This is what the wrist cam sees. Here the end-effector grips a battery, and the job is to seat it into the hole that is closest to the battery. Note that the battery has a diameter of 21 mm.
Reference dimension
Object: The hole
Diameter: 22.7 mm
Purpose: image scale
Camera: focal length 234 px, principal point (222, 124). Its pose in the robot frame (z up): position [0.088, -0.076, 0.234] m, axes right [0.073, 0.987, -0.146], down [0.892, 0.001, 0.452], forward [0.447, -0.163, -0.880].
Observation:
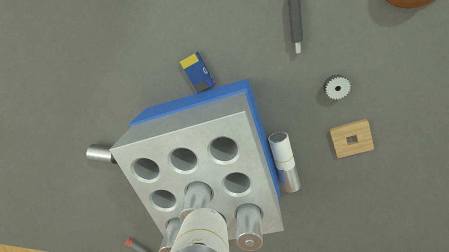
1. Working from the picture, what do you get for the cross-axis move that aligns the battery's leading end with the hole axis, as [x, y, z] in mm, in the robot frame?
[9.5, 2.3, 0.0]

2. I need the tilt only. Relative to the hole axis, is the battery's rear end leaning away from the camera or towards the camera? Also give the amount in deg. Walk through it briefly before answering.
If it were straight, the battery would be seen about 51° from end-on
It's seen about 21° from end-on
Its rear end leans 51 - 21 = 30° towards the camera, so its tip points away from the camera
Answer: towards, 30 degrees

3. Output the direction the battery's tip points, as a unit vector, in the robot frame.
[0.50, -0.18, -0.85]

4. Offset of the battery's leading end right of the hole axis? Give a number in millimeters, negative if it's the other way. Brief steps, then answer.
Tip at (204, 231), hole at (223, 150)
Gap along the axis ≈ 83.6 mm
Pushed straight in, it lands at (219, 140)
Its miss has a component of 5.3 px left
Scale that way ≈ 1.28 px/mm
Offset = 5.3 / 1.28 = 4.1 mm
Answer: -4.1

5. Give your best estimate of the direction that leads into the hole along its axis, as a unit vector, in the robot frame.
[0.02, -0.07, -1.00]

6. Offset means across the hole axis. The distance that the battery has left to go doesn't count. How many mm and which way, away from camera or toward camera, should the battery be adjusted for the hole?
8.9 mm away from the camera.

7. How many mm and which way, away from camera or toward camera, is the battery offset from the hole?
8.9 mm toward the camera.
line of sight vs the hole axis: 32 degrees
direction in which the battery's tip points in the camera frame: [-0.02, 0.06, 1.00]
